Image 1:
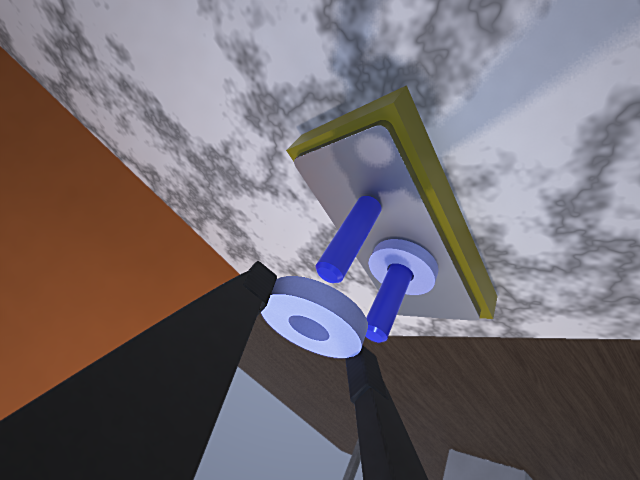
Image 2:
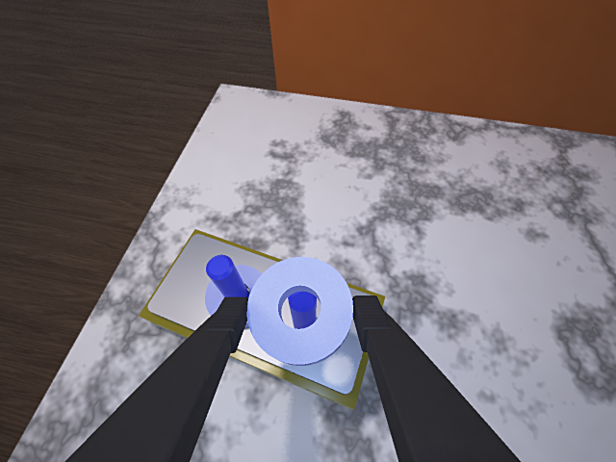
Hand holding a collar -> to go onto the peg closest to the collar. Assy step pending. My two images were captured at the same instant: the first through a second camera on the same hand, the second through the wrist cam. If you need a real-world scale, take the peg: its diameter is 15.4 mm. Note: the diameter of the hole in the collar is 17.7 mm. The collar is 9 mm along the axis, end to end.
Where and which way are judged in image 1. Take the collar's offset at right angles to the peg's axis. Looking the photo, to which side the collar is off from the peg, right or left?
Right

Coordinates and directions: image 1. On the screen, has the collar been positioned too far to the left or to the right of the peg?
It has been positioned too far to the right.

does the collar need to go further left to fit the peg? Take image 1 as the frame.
yes

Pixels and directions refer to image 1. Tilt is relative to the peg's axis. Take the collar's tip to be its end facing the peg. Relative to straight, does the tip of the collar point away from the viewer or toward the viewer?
away

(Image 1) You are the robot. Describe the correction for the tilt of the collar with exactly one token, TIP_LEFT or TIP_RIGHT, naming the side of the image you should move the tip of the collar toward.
TIP_RIGHT

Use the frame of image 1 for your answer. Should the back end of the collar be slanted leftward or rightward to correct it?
It should be slanted leftward.

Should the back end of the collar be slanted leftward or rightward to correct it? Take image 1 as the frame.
It should be slanted leftward.

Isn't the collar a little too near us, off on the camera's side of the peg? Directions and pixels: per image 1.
Yes

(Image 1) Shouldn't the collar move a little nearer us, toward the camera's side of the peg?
No

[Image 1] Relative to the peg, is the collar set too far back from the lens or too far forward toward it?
Too far forward toward the lens, 14 mm.
